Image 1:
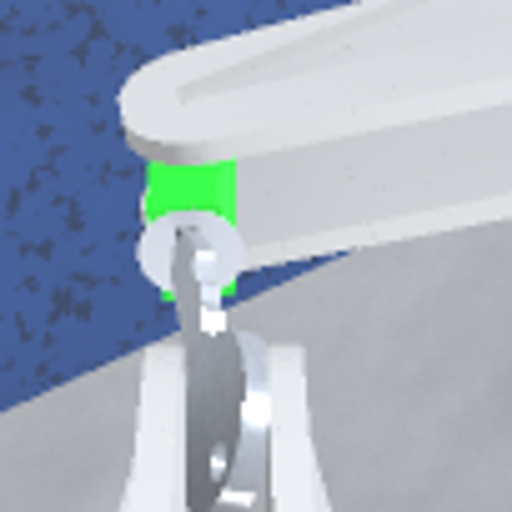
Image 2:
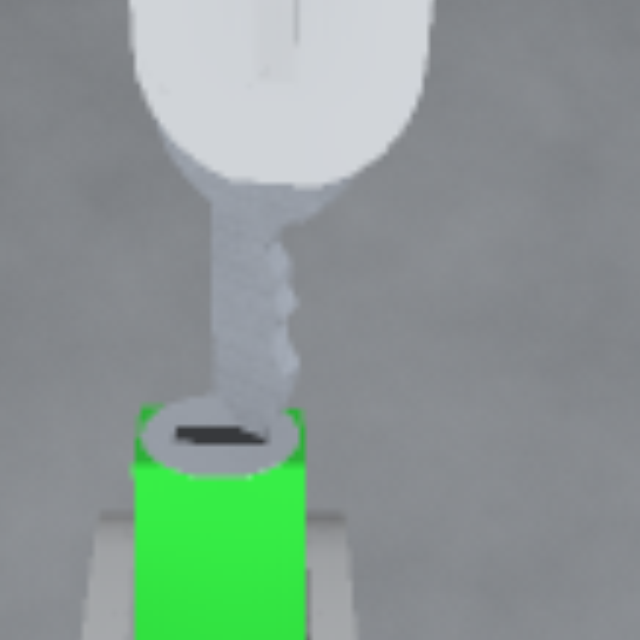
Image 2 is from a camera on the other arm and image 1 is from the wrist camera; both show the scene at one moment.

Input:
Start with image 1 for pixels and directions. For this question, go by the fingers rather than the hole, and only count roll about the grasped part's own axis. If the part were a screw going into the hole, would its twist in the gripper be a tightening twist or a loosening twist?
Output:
It would be a tightening twist of 23 degrees.
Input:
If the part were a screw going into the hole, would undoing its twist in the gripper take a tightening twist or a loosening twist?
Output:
It would take a loosening twist of 23 degrees.
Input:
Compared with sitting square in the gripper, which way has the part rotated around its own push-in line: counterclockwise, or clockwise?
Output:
It has rotated clockwise, by 23 degrees.
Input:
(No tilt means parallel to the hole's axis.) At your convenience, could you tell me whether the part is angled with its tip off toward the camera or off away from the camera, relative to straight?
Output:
Away
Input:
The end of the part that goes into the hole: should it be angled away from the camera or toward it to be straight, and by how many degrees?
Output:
Toward the camera, 2°
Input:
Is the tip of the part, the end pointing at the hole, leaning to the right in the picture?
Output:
No
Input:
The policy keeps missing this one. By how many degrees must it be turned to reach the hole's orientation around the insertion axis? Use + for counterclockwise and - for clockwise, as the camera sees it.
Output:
31°
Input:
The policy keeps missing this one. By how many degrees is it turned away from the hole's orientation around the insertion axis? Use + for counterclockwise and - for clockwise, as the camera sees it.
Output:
-31°
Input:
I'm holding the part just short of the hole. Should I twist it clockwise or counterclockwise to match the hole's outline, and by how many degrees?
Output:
Counterclockwise, 31 degrees.
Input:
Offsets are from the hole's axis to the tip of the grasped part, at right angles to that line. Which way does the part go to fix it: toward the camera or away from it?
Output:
Away from the camera, 3 mm.
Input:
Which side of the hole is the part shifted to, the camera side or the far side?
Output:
The camera side, 3 mm.
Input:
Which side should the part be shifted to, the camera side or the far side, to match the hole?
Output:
The far side, 3 mm.
